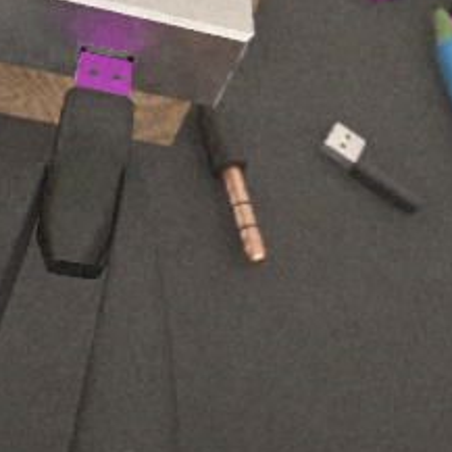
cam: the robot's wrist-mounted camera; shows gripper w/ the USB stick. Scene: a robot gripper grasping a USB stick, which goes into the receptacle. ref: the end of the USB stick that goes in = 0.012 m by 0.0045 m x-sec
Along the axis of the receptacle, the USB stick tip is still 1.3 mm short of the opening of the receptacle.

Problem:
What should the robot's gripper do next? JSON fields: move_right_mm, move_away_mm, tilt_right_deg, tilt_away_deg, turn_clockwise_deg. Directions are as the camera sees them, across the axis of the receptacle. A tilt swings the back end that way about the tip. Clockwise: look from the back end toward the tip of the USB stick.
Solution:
{"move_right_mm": 0.0, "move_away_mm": 0.1, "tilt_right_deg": 0, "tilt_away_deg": 0, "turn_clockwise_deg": 0}
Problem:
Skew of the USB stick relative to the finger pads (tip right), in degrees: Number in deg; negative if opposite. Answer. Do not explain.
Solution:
0.3
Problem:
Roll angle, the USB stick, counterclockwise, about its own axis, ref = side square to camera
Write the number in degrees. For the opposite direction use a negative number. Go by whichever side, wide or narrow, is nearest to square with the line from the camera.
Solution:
-6.3
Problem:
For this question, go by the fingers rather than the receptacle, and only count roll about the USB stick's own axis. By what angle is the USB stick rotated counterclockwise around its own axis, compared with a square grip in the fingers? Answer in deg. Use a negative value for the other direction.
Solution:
-20.3
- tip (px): (105, 62)
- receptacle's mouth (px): (105, 58)
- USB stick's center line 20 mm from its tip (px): (94, 132)
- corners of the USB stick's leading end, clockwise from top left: (81, 50), (132, 61), (128, 74), (78, 63)
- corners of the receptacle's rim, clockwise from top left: (81, 45), (134, 57), (129, 71), (77, 59)
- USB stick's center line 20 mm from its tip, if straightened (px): (95, 132)
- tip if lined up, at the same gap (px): (105, 62)
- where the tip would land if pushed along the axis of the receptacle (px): (106, 58)
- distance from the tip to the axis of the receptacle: 0.1 mm
